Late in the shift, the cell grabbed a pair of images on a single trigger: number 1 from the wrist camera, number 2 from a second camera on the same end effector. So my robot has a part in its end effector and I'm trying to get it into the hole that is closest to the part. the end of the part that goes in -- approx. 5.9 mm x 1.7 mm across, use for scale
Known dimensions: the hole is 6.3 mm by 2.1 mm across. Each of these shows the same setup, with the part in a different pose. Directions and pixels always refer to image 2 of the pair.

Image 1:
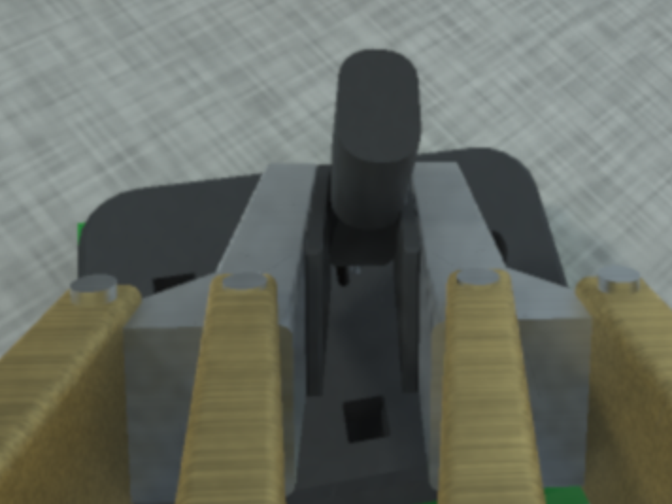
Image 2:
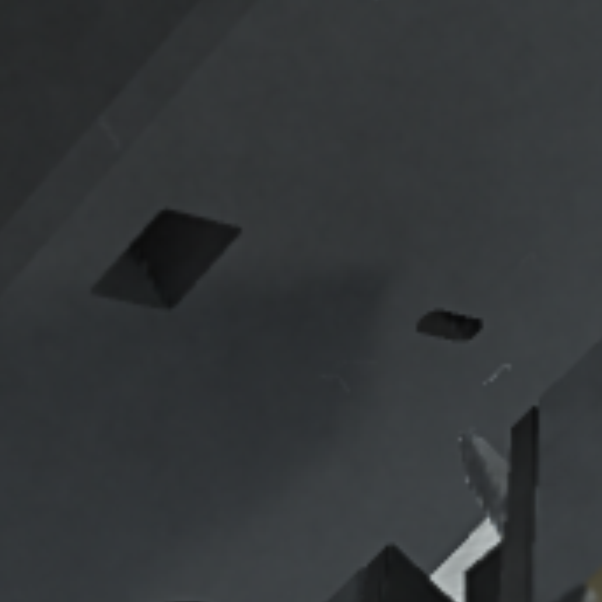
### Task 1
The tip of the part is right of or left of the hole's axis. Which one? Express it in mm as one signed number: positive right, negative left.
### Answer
-2.9
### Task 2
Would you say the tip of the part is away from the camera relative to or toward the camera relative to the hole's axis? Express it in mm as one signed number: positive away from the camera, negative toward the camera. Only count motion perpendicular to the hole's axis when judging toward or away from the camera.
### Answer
-3.4
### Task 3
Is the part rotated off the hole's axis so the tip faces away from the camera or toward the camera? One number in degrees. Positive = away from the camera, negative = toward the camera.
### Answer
4
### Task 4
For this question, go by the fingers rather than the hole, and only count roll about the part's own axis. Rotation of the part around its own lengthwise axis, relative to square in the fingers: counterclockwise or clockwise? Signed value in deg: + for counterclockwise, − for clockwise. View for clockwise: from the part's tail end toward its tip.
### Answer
1
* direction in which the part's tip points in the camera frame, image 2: [-0.50, -0.68, 0.53]
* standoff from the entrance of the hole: 9.4 mm

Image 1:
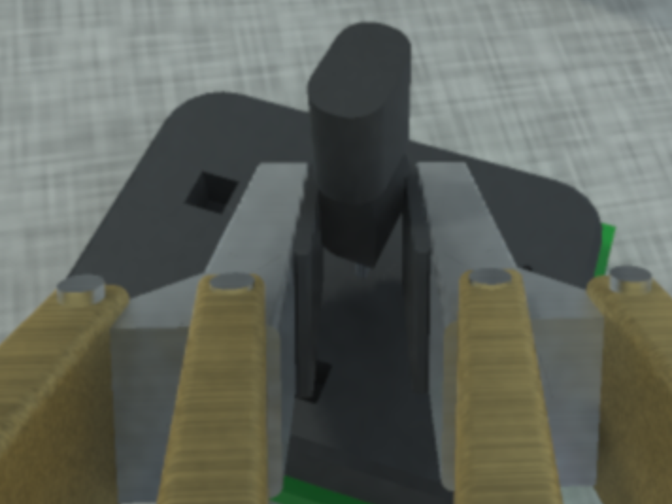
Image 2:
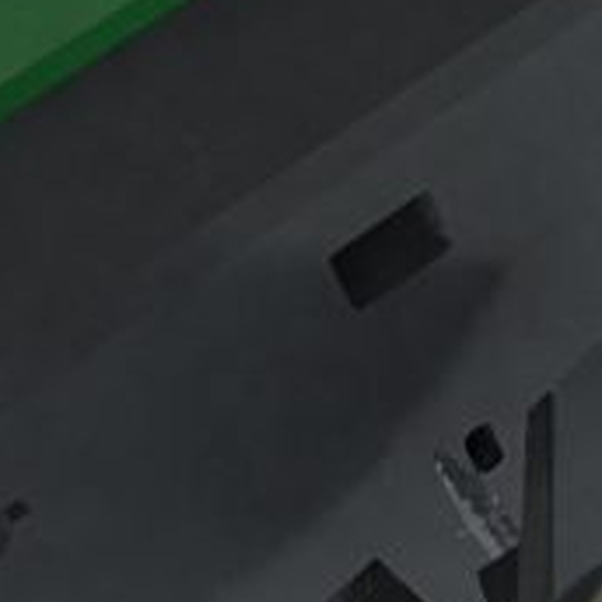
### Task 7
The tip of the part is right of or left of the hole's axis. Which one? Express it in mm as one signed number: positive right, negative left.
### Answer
-2.5
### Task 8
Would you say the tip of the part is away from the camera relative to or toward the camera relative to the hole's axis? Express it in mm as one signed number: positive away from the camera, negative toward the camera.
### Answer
-8.0
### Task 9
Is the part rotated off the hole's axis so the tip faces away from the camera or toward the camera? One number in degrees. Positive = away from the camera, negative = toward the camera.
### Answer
-1
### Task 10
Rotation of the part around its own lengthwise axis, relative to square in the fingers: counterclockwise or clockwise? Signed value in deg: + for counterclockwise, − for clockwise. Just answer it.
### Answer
-24
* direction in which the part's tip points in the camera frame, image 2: [-0.62, -0.66, 0.42]
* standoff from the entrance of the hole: 2.7 mm

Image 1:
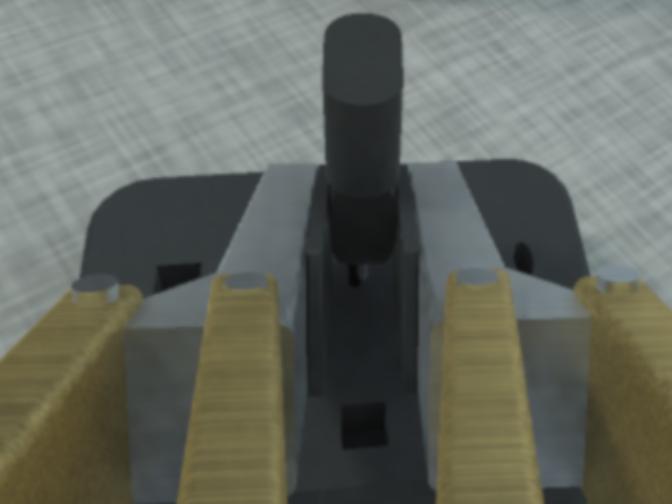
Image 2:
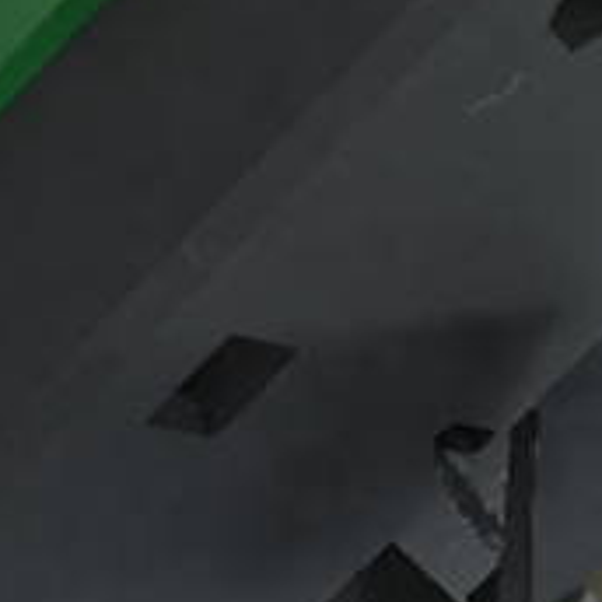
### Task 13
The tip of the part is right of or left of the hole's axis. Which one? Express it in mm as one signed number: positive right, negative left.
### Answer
-1.5
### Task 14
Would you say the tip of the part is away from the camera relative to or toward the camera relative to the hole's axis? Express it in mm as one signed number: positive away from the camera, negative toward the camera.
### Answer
-0.4
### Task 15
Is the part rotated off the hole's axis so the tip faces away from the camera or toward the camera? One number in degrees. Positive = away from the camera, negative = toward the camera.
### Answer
0
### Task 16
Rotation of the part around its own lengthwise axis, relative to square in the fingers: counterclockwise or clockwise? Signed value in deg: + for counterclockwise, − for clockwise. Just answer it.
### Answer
0
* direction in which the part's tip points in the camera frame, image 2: [-0.62, -0.69, 0.38]
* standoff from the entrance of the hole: 0.2 mm
